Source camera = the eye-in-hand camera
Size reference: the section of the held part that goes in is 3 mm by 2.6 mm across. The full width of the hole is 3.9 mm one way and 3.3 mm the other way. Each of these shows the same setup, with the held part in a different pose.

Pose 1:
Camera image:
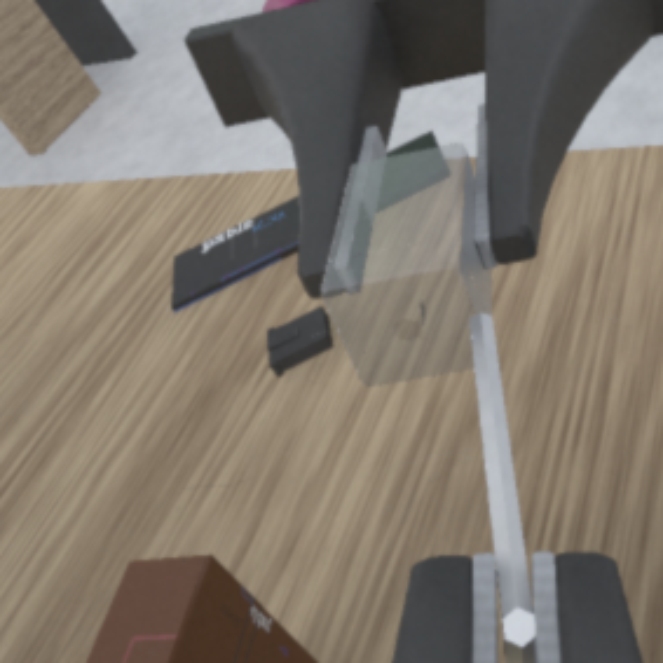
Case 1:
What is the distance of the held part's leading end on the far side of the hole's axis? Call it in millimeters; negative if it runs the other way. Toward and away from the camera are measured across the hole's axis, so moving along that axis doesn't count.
-3
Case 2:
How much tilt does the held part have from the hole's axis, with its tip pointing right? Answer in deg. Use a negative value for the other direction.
-6
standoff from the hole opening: 0 mm

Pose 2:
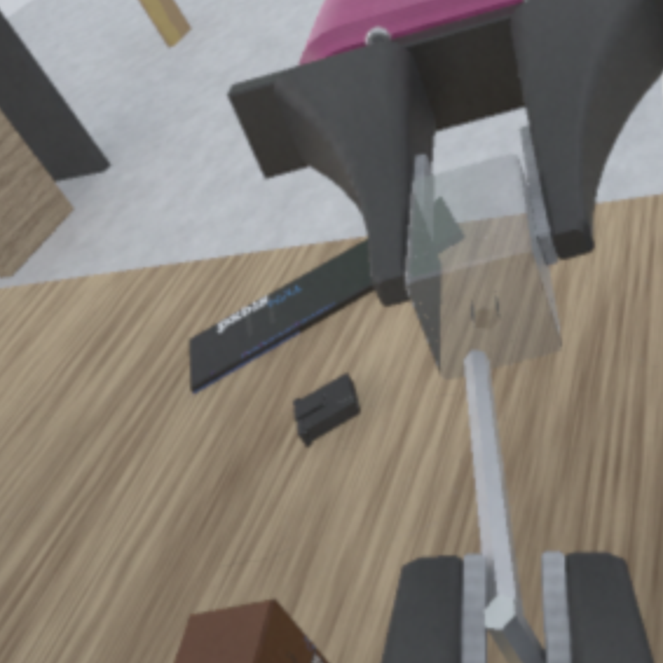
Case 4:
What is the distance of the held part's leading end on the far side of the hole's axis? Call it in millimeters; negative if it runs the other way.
0
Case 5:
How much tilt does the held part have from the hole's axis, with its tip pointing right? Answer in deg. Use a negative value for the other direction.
-3
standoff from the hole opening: 7 mm

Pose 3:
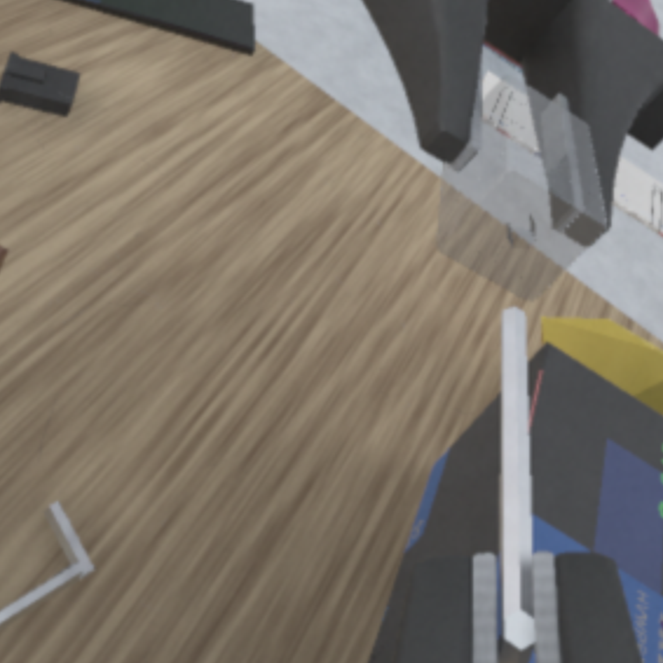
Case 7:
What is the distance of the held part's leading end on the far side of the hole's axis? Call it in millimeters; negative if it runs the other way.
-1
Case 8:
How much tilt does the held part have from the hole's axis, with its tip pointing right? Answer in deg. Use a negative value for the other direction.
+1
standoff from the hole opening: 15 mm

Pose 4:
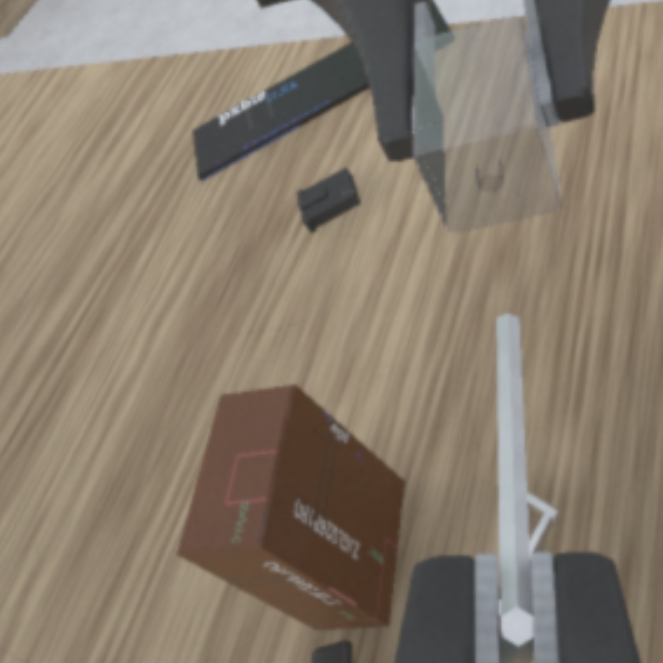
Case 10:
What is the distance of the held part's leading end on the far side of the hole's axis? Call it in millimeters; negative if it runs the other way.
+3
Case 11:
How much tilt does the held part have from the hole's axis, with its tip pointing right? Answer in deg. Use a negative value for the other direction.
+2
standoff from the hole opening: 20 mm

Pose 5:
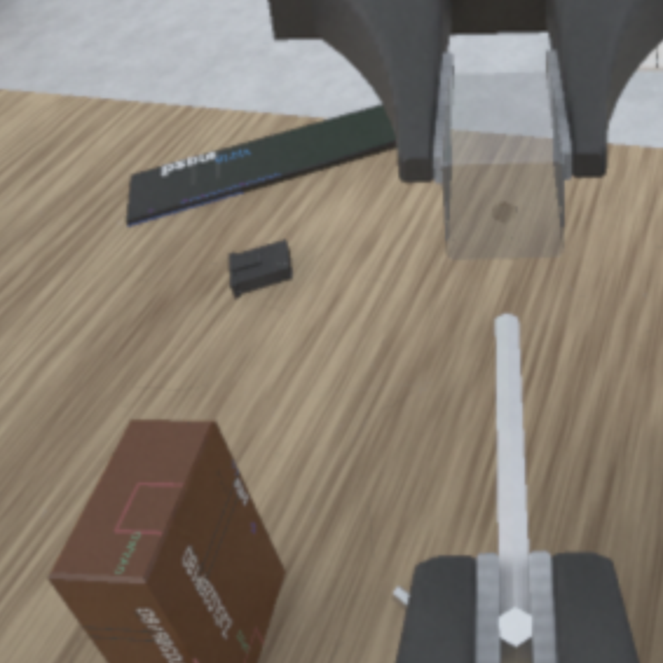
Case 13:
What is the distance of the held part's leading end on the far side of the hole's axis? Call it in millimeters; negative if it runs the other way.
0
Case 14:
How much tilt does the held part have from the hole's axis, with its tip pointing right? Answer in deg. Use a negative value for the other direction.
0
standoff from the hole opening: 20 mm

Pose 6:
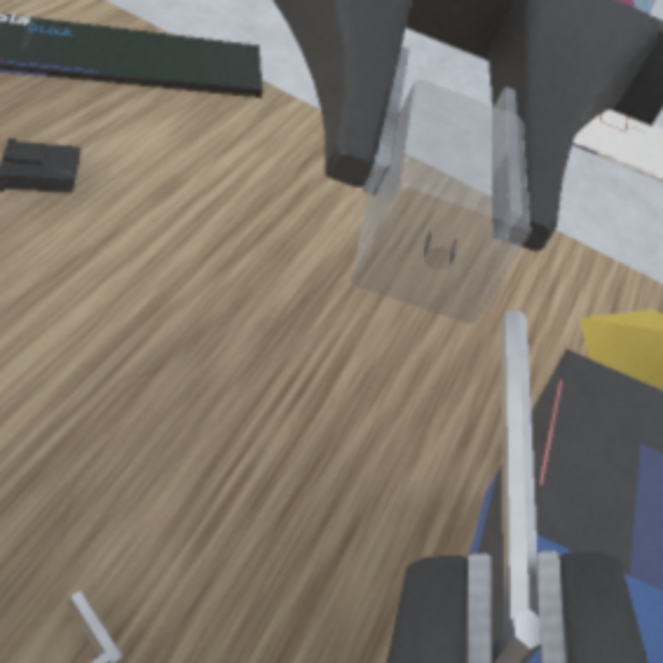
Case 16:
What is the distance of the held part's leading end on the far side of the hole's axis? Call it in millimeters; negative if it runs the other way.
+5
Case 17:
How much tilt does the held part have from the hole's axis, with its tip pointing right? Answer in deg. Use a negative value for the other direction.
0
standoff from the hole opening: 5 mm

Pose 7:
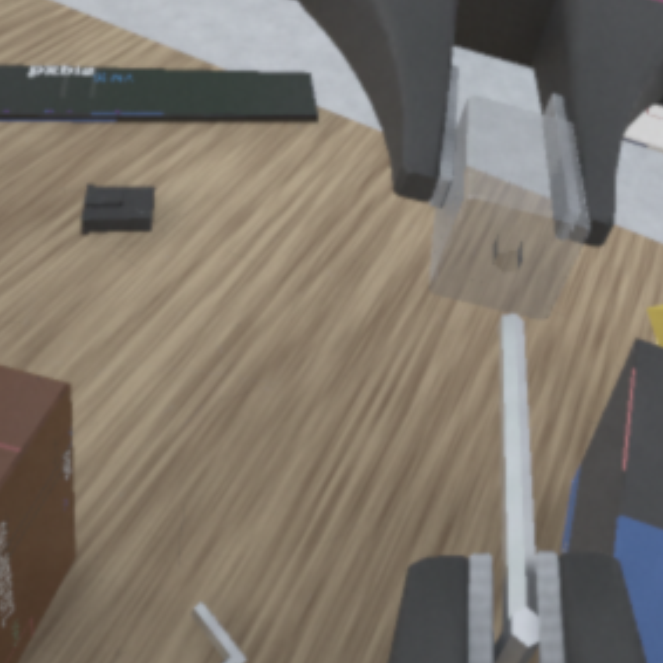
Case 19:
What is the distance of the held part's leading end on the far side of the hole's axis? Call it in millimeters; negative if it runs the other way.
0
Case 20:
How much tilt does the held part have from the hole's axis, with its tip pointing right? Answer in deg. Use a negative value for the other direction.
0
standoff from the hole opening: 10 mm

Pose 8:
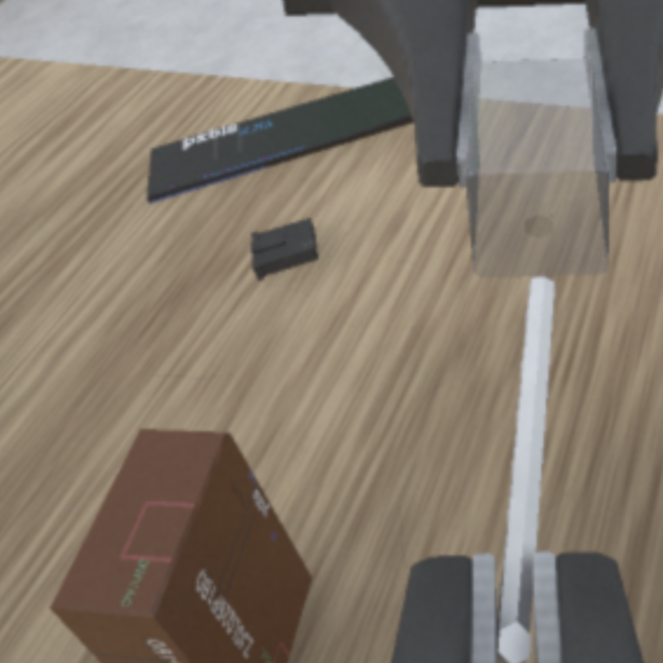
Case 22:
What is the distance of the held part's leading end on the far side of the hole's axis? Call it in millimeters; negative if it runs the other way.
+1
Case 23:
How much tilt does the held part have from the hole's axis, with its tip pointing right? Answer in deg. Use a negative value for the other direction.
+6
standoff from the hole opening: 8 mm
